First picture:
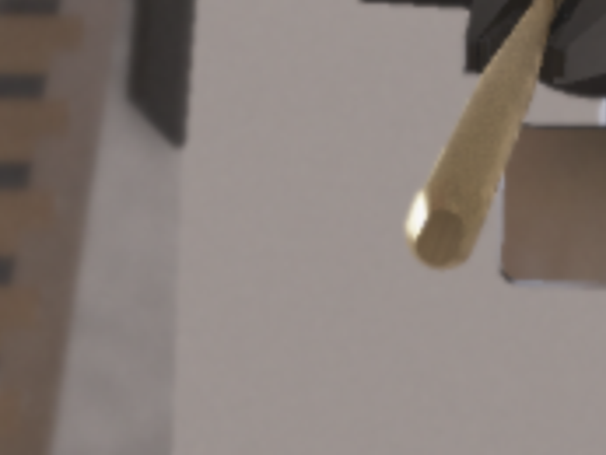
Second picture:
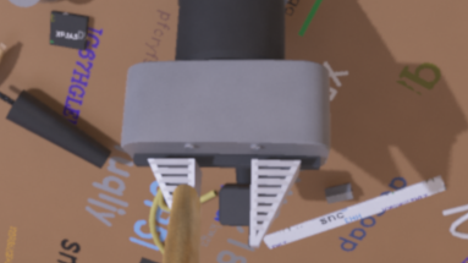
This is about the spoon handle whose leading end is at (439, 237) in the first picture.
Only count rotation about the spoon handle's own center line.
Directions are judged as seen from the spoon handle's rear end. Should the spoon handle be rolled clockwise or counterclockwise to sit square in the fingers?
clockwise
